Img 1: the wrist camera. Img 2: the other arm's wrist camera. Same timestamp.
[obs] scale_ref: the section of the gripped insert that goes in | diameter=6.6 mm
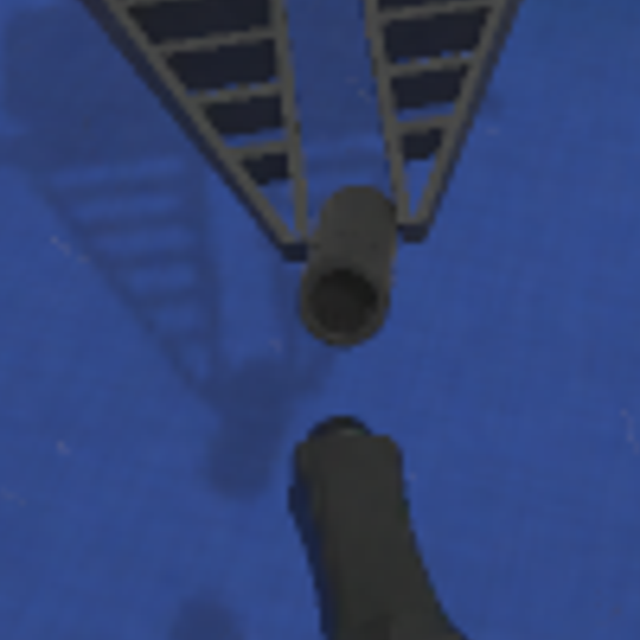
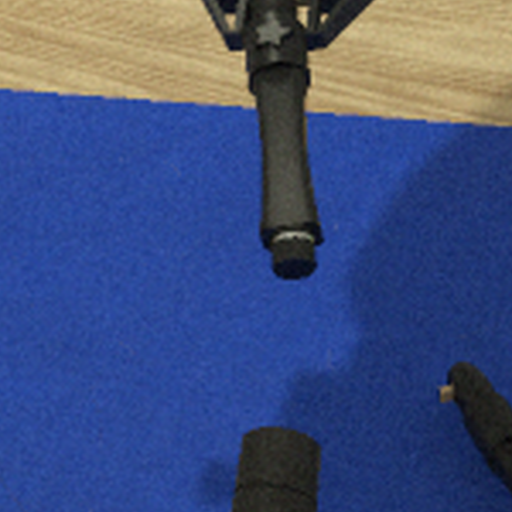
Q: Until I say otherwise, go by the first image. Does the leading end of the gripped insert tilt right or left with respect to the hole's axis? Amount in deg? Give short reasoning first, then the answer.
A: Leading end at (339, 452)
20 mm back along its center line: (368, 573)
If it were straight, that would be at (317, 585)
The difference has a component of 47.7 px right
At about 13.77 px/mm, that's 47.7 / 13.77 = 3.5 mm
Its tail end leans asin(3.5 / 20) = 10° that way, so its leading end points left
Answer: Left, 10 degrees
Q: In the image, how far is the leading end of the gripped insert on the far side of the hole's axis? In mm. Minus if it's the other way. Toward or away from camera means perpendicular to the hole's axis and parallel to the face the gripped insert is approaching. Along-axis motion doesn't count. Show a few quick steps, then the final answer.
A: The first image: leading end at (339, 452), hole at (342, 302)
The second image: leading end at (294, 269), hole at (282, 441)
Let g be the gap along the axis, d the offset away from the first image's camera, and s the offset to the right in the first image
s ≈ 2.1 mm
In the first image it looks 11.8 mm out along the axis: 0.37 g + 0.93 d - 0.02 s = 11.8
In the second image it looks 22.2 mm out along the axis: 0.94 g - 0.32 d - 0.11 s = 22.2
Solving: g = 24.8 mm, d = 2.9 mm
Answer: 2.9
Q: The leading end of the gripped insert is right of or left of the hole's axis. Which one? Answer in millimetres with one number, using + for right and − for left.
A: 2.1
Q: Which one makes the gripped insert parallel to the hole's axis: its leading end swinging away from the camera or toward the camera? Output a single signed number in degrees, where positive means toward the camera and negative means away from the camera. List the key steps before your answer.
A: Leading end at (339, 452)
20 mm back along its center line: (368, 573)
If it were straight, that would be at (317, 585)
The difference has a component of 19.0 px toward the camera
At about 13.66 px/mm, that's 19.0 / 13.66 = 1.4 mm
Its tail end leans asin(1.4 / 20) = 4° that way, so its leading end points away from the camera
Answer: 4
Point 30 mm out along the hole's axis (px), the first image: (315, 444)
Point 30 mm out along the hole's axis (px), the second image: (307, 225)
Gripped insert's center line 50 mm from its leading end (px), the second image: (274, 26)
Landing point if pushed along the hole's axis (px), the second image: (272, 450)
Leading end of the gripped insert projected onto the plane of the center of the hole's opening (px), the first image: (358, 334)
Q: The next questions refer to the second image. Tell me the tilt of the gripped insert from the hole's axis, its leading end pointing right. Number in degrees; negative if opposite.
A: 11
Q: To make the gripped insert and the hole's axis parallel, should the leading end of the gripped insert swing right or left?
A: Left
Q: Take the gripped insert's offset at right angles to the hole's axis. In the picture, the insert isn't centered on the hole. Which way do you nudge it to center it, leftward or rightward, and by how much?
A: Rightward, 1.1 mm
